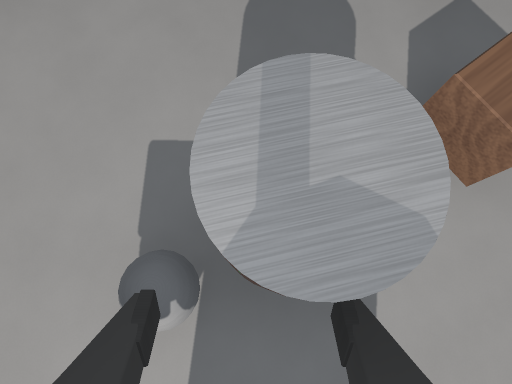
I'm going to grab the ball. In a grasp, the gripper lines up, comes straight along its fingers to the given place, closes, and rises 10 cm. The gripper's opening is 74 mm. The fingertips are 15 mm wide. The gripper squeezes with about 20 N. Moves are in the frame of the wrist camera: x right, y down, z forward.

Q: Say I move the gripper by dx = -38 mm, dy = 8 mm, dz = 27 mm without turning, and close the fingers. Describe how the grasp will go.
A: It's held firmly, and lifts cleanly.
